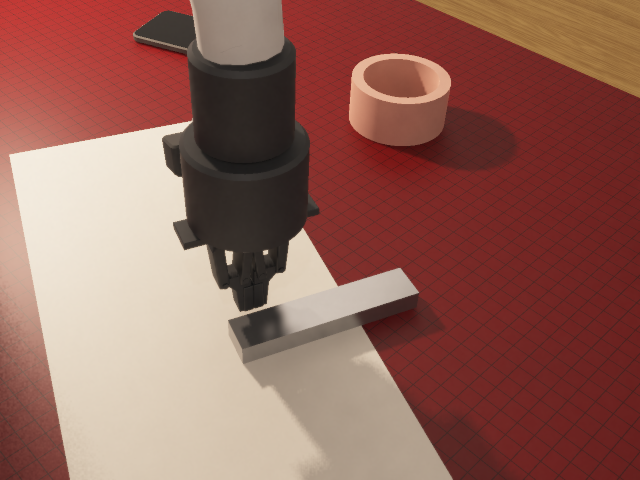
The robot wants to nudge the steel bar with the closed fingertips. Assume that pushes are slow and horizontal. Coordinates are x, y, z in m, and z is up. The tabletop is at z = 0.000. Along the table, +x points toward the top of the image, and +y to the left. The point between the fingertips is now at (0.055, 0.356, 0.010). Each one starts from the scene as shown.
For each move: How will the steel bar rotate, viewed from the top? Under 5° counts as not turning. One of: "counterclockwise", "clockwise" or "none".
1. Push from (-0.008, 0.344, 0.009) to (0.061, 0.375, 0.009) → clockwise
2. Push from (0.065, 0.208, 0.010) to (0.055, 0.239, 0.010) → none
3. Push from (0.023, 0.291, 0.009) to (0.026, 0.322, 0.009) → clockwise
